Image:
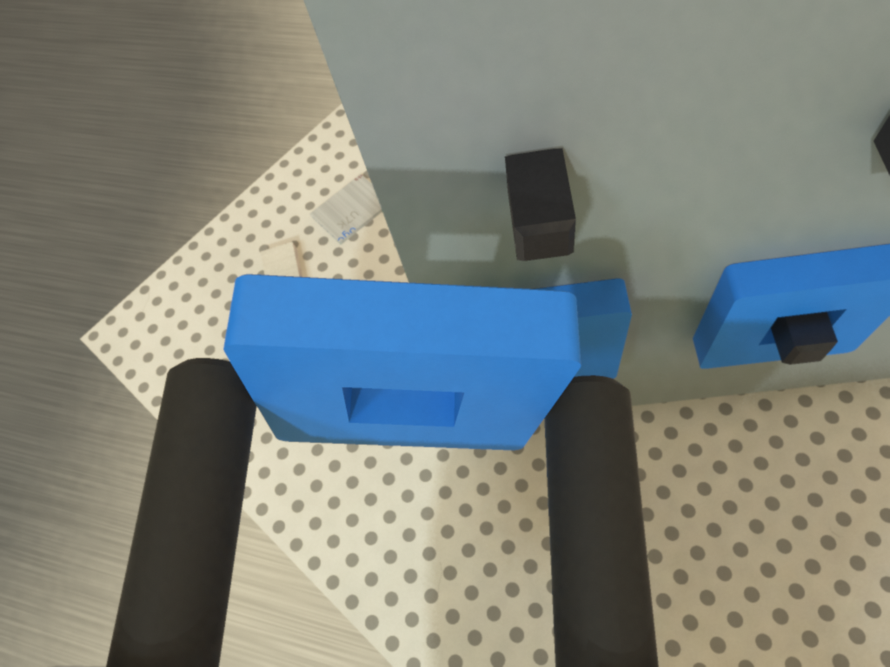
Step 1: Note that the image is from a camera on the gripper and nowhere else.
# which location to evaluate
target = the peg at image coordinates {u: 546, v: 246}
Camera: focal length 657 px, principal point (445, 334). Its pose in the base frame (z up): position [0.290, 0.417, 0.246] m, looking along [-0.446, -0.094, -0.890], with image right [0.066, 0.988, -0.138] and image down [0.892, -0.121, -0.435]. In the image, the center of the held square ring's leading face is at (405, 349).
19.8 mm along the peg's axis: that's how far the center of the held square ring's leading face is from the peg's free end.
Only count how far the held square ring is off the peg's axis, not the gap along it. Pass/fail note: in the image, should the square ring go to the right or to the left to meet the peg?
To the right
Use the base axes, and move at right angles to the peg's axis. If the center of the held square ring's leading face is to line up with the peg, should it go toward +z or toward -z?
-z
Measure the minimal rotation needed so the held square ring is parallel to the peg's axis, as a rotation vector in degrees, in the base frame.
[0, -1, 5]
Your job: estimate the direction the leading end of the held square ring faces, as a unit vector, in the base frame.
[-1.00, 0.09, 0.02]
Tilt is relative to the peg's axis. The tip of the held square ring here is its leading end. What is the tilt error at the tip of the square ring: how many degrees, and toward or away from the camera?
2° toward the camera
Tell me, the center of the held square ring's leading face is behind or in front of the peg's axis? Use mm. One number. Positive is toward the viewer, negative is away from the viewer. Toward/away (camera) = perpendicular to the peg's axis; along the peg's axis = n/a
6
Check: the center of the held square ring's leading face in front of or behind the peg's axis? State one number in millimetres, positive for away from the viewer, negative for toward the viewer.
-6
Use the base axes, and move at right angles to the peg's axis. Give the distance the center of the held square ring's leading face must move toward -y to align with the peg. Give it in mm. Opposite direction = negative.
-24
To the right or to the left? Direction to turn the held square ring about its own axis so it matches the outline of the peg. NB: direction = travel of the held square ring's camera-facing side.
left
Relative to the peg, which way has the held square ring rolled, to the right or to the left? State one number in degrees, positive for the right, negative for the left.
12
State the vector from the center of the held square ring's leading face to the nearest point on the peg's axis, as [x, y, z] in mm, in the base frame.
[0.0, 24.2, -7.0]
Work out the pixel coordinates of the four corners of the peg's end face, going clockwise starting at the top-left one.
(523, 236), (569, 230), (567, 255), (524, 261)
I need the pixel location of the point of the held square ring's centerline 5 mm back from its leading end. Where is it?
(404, 379)
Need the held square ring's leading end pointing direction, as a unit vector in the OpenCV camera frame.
[0.02, -0.91, 0.41]
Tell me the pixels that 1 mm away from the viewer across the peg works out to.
3.2
